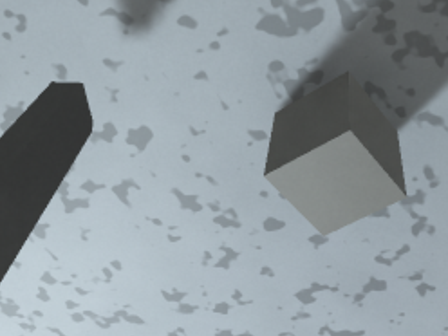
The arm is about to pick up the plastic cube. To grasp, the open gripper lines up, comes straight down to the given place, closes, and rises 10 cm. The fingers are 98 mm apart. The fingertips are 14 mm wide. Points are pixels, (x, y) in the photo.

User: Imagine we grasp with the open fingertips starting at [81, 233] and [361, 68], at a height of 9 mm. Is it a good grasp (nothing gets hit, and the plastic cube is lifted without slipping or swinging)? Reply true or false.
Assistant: false
